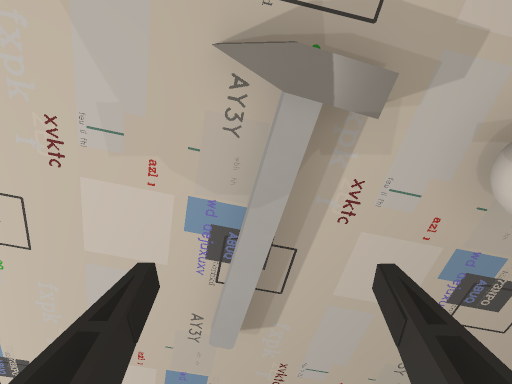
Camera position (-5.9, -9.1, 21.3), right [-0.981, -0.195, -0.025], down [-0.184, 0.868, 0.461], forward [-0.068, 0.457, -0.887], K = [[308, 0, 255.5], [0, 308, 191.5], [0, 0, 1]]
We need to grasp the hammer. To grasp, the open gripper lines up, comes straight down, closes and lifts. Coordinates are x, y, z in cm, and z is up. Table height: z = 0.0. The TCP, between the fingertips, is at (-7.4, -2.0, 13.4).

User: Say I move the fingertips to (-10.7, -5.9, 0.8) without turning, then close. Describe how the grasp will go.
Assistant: It's held firmly, and lifts cleanly.
